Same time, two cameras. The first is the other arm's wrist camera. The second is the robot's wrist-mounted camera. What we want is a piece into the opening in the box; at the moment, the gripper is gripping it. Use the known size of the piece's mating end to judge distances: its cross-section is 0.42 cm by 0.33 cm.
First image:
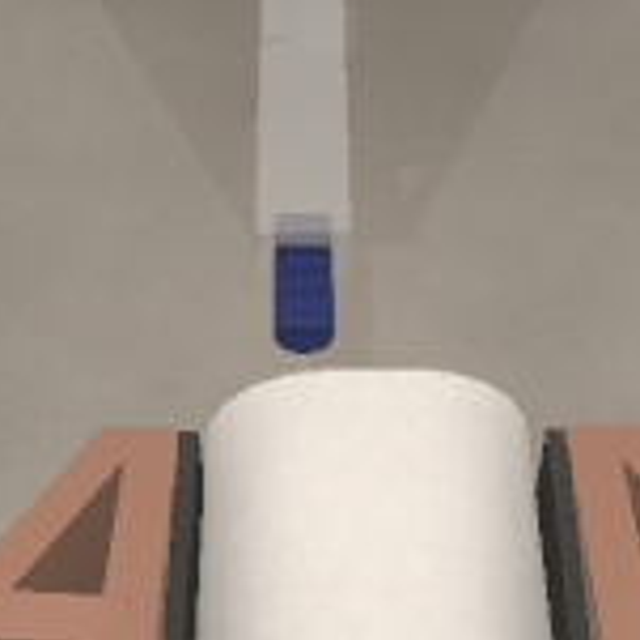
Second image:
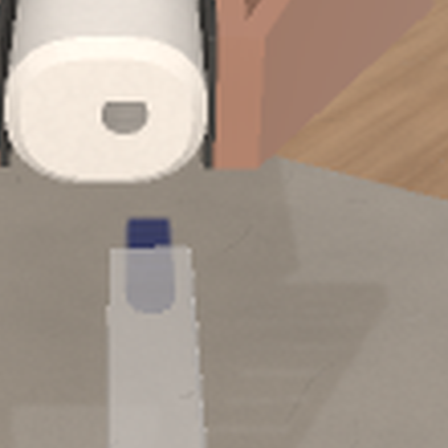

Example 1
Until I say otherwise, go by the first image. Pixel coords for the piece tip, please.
[303, 336]
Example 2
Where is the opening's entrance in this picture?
[336, 427]
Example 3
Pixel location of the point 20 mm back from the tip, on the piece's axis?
[303, 125]
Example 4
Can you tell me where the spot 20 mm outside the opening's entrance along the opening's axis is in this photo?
[331, 194]
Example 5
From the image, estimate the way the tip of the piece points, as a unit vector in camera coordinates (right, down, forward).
[0.02, 0.64, -0.77]
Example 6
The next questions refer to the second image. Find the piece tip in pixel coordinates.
[148, 228]
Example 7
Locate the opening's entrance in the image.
[124, 114]
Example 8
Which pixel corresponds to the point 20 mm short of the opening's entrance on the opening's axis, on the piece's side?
[125, 240]
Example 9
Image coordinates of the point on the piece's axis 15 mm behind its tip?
[151, 328]
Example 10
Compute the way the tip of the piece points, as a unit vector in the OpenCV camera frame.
[-0.02, -0.52, 0.86]
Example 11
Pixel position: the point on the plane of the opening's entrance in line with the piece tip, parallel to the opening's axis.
[146, 159]
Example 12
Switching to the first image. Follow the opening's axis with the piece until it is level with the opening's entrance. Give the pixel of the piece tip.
[304, 474]
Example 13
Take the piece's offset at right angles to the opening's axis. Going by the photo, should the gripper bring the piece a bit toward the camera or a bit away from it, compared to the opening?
A bit toward the camera, 5 mm.
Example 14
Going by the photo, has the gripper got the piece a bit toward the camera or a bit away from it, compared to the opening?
A bit away from the camera, 5 mm.
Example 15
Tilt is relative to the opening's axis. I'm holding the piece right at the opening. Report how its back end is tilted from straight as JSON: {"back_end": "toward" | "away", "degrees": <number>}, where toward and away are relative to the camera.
{"back_end": "toward", "degrees": 4}
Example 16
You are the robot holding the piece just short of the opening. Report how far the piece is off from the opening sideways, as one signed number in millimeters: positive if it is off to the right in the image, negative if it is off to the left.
-2 mm
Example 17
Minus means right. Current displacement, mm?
2 mm
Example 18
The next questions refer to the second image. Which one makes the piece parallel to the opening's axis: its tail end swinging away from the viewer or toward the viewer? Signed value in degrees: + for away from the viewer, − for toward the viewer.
4
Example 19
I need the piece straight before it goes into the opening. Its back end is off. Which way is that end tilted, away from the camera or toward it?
Toward the camera.
